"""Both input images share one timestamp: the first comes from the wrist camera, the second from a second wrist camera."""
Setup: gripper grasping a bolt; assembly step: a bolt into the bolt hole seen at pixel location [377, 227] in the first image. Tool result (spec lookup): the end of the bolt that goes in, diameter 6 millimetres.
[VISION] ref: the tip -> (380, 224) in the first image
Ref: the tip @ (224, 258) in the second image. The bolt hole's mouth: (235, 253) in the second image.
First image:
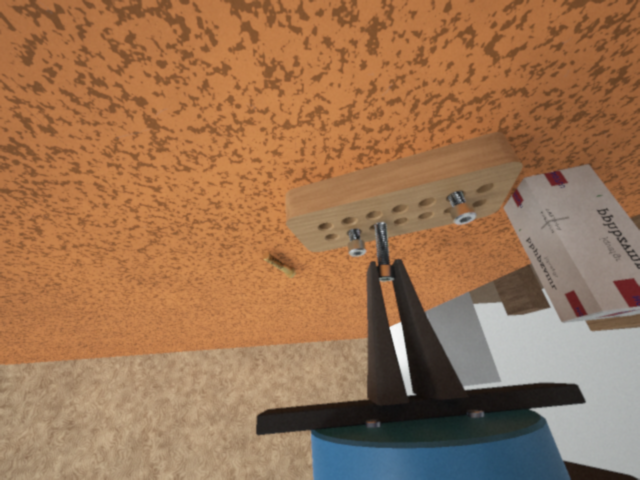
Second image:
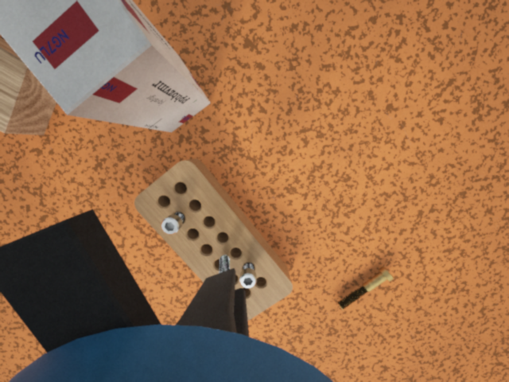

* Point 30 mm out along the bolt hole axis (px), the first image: (388, 281)
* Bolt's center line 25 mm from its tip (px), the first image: (384, 272)
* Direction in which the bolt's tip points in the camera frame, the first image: [0.01, -0.93, 0.37]
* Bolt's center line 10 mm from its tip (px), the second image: (224, 269)
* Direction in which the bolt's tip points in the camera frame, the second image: [-0.13, -0.26, 0.96]
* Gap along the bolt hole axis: 2.2 mm
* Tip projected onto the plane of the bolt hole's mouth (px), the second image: (225, 256)
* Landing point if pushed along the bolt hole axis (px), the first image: (379, 220)
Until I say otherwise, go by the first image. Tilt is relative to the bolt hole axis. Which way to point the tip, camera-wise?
Away from the camera.
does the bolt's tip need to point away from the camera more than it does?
yes
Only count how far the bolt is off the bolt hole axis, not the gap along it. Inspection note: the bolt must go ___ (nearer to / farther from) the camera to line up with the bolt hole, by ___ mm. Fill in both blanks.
Farther from, 6.5 mm
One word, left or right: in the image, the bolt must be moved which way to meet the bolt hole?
left
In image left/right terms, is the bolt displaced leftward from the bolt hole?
No
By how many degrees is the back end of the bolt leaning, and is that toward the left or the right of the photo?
7.0°, toward the left.
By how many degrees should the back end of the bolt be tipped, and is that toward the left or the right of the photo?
7.0°, toward the right.
